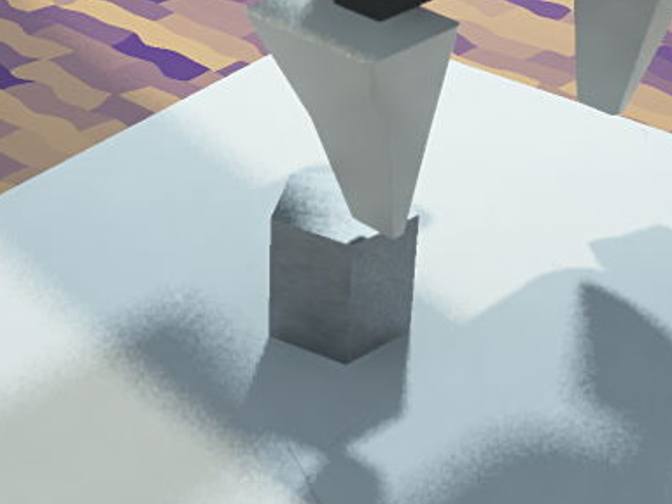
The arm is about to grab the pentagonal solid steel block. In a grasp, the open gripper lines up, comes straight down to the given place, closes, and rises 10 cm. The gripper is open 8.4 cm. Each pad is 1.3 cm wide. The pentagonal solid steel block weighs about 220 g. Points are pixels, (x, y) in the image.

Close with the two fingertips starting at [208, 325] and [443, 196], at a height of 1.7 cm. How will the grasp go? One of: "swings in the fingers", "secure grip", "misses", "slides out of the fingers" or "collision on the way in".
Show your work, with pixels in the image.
Way in: clear.
The fingers overlap it by 1.7 cm from their tips.
Width at the pads: 3.4 cm
Once gripped, the pads press on it head-on.
Weight: about 220 g
Center of mass: [339, 263], 0.4 cm horizontally from the middle of where it's gripped
The pads can hold that.
Answer: secure grip
